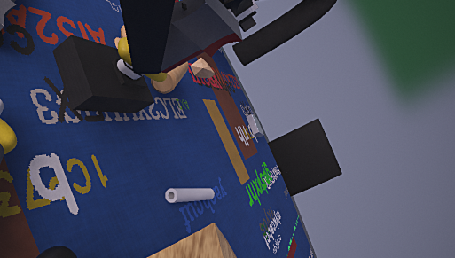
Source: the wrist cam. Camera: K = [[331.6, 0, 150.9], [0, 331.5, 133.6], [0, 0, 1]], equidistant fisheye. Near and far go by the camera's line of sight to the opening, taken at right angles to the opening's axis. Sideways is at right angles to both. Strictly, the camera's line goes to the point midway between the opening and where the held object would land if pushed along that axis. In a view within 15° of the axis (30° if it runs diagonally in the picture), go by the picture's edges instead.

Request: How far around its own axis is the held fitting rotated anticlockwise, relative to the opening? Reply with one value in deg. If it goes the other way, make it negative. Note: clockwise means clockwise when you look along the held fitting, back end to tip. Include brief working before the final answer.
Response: Across its tip, its midline runs from [117, 64] to [136, 76]
Matched to the opening, that would run from [117, 69] to [135, 71]
So it's rolled about 27° clockwise
So: -27

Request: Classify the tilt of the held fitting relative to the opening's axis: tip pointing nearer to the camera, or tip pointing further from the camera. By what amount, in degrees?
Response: 10° further

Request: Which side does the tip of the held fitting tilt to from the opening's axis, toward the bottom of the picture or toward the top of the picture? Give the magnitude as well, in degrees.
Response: 1° up

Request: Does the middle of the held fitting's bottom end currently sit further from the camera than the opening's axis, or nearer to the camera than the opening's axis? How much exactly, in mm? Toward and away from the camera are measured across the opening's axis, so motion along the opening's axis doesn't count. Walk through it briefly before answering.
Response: Tip at [127, 70], opening at [131, 73]
Gap along the axis ≈ 2.3 mm
Pushed straight in, it lands at [124, 72]
Its miss has a component of 6.0 px nearer to the camera
Scale that way ≈ 0.79 px/mm
Offset = 6.0 / 0.79 = 7.6 mm
So: 7.6 mm nearer

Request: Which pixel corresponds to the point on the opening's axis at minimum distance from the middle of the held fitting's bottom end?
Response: [134, 71]
